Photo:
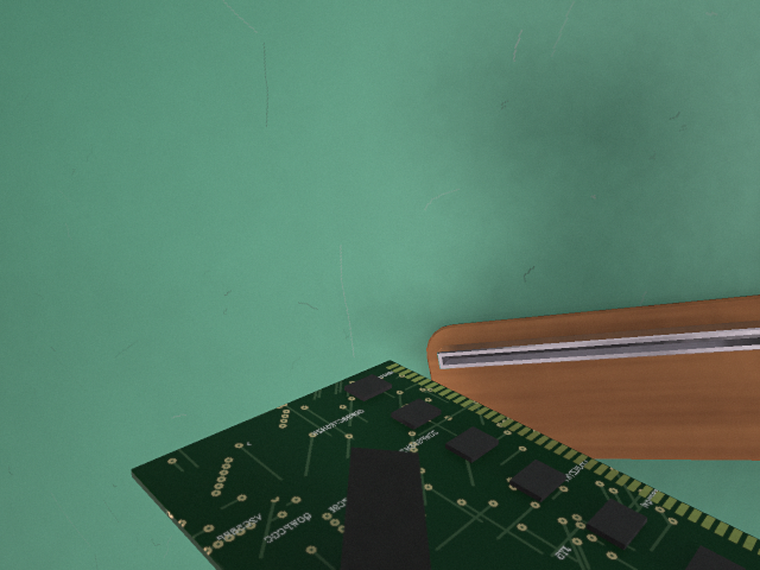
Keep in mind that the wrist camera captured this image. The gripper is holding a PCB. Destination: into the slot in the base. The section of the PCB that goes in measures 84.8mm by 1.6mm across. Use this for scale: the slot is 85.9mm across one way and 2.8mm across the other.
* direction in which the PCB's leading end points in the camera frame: [0.70, -0.20, 0.69]
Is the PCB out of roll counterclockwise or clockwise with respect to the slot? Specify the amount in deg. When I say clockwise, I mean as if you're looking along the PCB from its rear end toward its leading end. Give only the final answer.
19 deg clockwise
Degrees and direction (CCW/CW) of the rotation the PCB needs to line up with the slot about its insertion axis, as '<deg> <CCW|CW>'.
19 CCW
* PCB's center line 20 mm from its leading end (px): (487, 482)
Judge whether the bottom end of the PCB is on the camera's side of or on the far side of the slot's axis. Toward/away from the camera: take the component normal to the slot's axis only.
far side
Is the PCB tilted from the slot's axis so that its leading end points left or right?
right
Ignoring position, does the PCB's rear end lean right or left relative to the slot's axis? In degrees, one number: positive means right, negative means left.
-19
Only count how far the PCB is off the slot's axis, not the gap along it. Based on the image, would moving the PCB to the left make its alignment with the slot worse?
Yes
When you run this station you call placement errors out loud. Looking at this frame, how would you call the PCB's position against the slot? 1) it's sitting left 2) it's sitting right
1
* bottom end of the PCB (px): (545, 438)
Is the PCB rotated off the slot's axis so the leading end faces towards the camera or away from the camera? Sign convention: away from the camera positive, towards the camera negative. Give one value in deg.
-6
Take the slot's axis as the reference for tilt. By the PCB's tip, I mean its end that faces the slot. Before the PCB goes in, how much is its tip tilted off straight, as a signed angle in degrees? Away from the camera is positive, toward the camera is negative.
-6°
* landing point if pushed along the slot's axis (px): (576, 352)
